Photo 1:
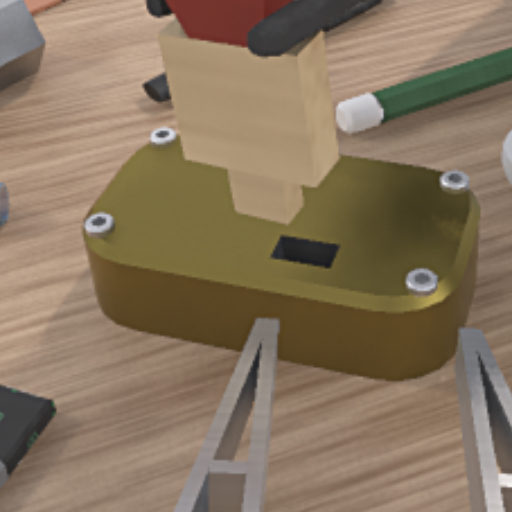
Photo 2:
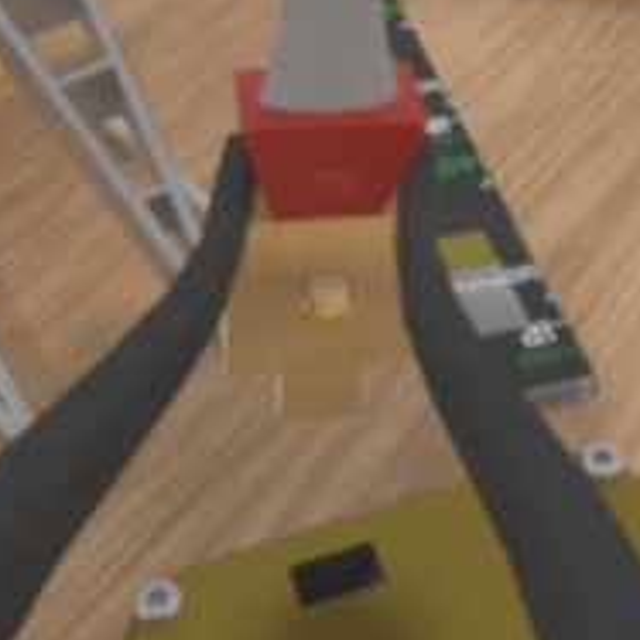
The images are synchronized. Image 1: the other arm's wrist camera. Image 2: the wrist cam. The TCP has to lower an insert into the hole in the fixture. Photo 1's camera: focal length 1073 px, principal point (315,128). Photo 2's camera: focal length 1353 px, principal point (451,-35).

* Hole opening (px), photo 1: (305,251)
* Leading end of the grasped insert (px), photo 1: (269,209)
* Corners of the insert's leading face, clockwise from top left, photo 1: (252,194), (302,206), (288,224), (237,212)
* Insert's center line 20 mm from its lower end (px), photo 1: (249,93)
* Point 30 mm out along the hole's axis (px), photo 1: (295,95)
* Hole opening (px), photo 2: (337,573)
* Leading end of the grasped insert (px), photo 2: (317,405)
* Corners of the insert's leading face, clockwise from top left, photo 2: (278,394), (351,387), (356,415), (281,422)
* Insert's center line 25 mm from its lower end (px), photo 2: (323,232)
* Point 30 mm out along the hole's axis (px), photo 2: (326,385)
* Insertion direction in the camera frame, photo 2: [0.00, 0.87, 0.48]
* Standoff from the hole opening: 16.4 mm
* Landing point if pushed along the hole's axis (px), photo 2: (323,502)
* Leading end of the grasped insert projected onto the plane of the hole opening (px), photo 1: (277,292)
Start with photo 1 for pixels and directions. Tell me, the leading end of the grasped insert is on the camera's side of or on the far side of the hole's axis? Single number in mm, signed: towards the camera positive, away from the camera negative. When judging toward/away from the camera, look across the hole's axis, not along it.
9.0
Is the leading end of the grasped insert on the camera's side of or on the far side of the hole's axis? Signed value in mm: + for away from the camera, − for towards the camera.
-9.0
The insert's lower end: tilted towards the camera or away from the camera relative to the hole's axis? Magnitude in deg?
1 degree towards
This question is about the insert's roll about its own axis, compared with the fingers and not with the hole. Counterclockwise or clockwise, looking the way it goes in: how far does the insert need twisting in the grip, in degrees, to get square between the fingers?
clockwise, 11 degrees
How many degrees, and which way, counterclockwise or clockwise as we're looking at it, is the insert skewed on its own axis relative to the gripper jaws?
11 degrees counterclockwise
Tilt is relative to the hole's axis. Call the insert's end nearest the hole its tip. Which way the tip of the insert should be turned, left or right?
It should be turned to the left.
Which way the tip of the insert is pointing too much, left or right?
It points too much to the right.
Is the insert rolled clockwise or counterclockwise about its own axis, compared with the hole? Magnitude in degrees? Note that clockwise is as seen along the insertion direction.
10 degrees clockwise
